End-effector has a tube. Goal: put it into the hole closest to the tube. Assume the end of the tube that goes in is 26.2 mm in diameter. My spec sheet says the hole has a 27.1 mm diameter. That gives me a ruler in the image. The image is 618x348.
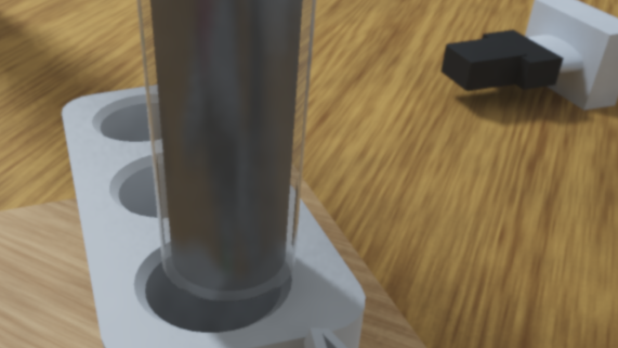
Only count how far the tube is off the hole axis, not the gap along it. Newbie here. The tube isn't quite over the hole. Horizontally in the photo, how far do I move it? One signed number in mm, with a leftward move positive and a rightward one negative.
+3.3 mm
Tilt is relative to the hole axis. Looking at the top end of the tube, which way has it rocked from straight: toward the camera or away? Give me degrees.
Toward the camera, 2°
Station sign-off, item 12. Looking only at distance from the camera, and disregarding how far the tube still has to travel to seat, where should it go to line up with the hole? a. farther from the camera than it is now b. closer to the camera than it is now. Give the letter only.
b
